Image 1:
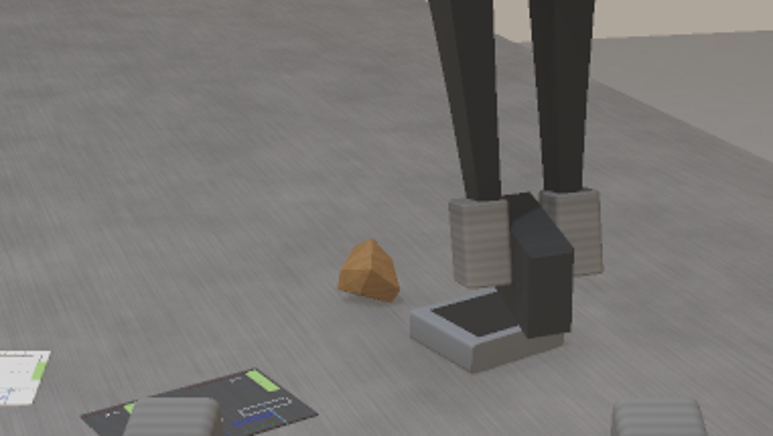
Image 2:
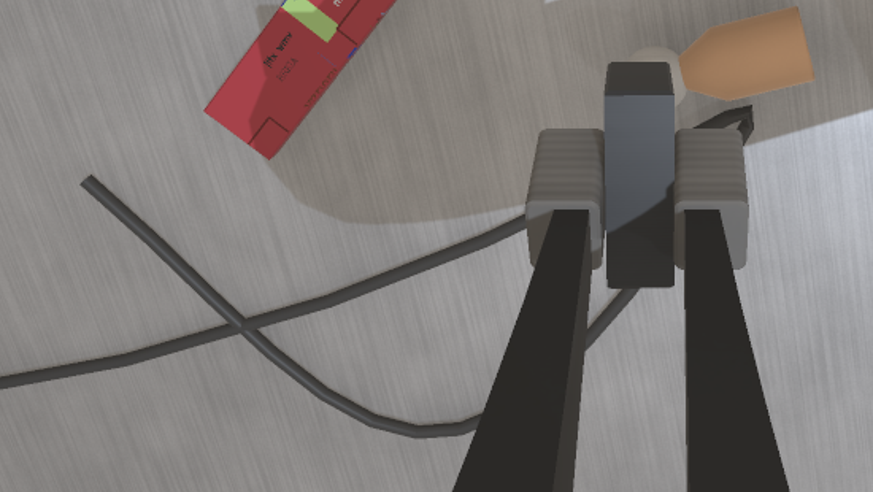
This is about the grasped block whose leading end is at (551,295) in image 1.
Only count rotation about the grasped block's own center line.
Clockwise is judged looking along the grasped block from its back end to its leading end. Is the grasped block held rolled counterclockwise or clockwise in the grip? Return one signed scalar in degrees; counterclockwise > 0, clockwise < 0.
-2

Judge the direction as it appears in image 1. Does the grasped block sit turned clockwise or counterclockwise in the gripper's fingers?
Counterclockwise
